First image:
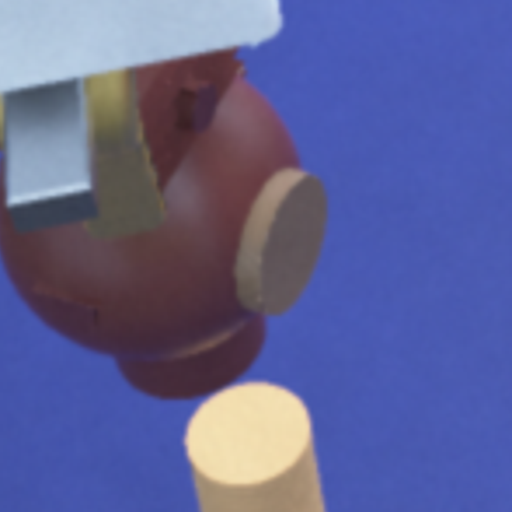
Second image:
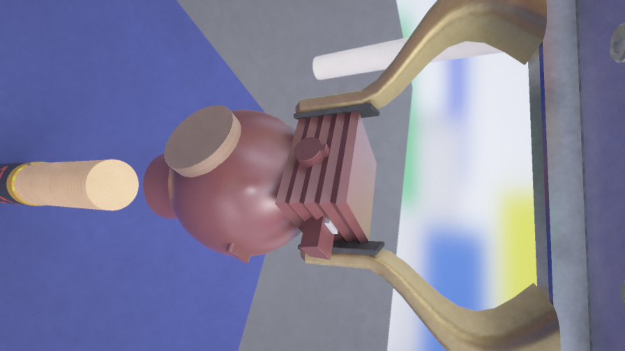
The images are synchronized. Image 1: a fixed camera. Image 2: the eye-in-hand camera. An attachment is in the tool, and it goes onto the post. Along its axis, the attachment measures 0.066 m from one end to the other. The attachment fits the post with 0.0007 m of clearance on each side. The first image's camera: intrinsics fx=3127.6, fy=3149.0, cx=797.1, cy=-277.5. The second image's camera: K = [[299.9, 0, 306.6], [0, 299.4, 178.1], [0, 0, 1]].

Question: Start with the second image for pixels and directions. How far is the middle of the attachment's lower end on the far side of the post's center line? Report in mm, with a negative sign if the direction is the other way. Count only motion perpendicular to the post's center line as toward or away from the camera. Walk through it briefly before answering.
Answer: The second image: leading end at [172, 185], post at [114, 185]
The first image: leading end at [190, 336], post at [248, 433]
Let g be the gap along the axis, d the offset away from the second image's camera, and s the offset downward in the second image
s ≈ -0.1 mm
In the second image it looks 16.8 mm out along the axis: 0.5 g + 0.87 d = 16.8
In the first image it looks -5.5 mm across the axis (right is positive): -0.99 d + 0.11 s = -5.5
Solving: g = 24.0 mm, d = 5.5 mm
So: 5.5
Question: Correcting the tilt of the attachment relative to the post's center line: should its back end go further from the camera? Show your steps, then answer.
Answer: If it were straight, the attachment would be seen about 38° from end-on
It's seen about 41° from end-on
Its back end leans 41 - 38 = 3° further from the camera, so its leading end points nearer to the camera
So: No
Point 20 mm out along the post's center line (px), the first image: [231, 349]
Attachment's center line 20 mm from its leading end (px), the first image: [164, 251]
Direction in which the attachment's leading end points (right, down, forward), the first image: [0.05, 0.73, 0.68]
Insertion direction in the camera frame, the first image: [0.01, 0.76, 0.65]
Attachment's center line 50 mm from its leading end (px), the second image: [305, 181]
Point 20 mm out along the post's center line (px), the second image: [149, 185]
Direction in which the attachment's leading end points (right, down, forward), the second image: [-0.91, 0.03, 0.41]
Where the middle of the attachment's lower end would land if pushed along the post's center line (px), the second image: [128, 184]
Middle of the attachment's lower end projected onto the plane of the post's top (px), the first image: [211, 439]
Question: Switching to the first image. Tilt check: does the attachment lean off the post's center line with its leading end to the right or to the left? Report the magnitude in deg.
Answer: Right, 3 degrees
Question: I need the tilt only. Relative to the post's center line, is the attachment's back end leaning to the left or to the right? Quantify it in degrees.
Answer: Left, 3 degrees
